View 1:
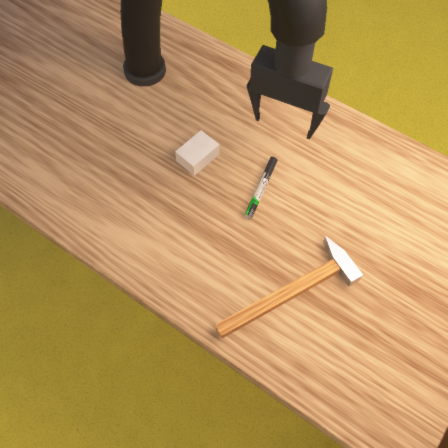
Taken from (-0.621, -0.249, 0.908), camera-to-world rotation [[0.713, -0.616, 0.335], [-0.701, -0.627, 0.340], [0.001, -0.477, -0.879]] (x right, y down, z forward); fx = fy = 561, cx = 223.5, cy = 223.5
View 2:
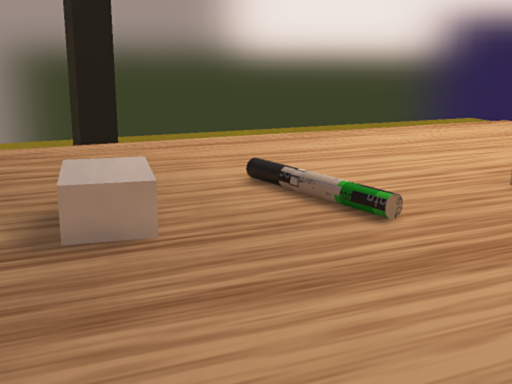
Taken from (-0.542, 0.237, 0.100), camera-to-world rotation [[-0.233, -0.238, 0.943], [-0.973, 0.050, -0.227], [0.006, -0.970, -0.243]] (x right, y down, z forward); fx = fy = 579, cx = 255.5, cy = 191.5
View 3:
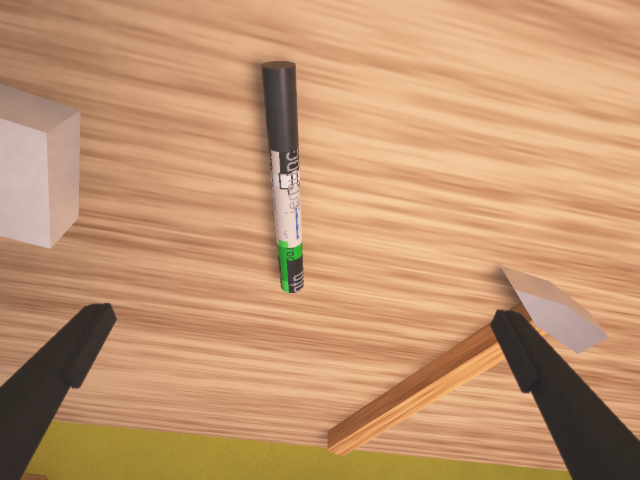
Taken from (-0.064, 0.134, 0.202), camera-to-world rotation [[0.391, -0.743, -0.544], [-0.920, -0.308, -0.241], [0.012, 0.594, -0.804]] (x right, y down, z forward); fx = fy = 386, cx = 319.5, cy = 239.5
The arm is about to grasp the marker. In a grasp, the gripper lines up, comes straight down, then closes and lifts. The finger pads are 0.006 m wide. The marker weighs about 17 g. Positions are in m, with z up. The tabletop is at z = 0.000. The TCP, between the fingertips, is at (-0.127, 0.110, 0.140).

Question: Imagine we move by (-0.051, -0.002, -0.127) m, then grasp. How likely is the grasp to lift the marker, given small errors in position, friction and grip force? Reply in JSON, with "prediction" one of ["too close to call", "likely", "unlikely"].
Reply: {"prediction": "too close to call"}

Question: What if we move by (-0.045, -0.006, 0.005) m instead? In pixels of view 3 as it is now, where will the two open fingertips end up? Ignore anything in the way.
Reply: (114, 429) and (419, 432)
